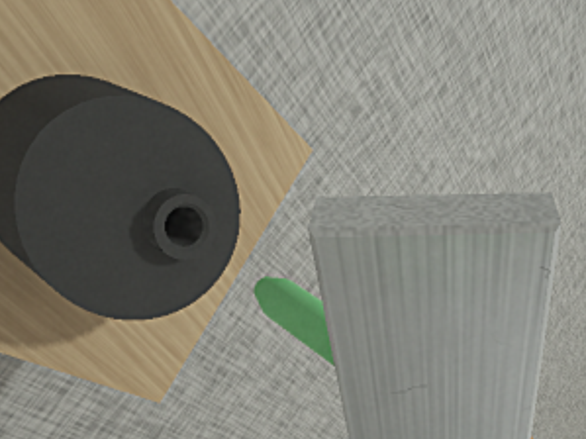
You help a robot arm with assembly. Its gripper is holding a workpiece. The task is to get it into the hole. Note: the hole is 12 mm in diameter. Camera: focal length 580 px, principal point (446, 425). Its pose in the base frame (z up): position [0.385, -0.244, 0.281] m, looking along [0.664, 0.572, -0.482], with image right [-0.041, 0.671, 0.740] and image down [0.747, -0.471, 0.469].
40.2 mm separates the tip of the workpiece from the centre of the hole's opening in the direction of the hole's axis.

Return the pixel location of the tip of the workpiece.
(265, 289)
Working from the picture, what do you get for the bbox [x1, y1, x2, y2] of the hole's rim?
[166, 207, 205, 247]
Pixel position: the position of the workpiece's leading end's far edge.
(274, 294)
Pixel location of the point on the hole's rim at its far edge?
(202, 237)
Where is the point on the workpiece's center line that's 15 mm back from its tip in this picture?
(297, 311)
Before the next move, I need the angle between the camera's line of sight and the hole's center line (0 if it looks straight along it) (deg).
32
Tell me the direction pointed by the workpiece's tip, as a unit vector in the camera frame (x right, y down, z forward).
[-0.71, -0.51, 0.49]
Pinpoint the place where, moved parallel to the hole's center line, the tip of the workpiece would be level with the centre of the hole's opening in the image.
(187, 242)
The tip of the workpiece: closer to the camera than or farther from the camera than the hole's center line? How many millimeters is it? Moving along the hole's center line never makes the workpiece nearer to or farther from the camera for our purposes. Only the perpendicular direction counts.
2.5 mm farther
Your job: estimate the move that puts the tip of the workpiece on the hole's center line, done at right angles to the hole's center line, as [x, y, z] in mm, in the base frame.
[-4.2, 0.7, 0.0]
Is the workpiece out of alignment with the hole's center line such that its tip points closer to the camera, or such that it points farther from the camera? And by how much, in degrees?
1° farther
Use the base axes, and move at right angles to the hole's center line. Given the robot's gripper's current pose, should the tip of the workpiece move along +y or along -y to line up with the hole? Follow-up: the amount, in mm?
0.7 mm +y
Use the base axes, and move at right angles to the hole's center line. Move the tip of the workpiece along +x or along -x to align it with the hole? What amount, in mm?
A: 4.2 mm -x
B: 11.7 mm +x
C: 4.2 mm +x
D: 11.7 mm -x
A
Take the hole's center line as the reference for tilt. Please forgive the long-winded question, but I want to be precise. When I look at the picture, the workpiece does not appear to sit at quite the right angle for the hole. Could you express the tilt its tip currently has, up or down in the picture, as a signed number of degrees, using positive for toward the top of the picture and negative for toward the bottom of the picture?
+3°
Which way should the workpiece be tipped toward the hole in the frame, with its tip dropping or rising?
dropping
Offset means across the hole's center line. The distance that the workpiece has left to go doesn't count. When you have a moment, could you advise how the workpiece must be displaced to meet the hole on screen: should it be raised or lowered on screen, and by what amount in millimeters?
Raised, 3.5 mm
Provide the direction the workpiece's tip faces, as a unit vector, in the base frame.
[-0.02, 0.04, -1.00]
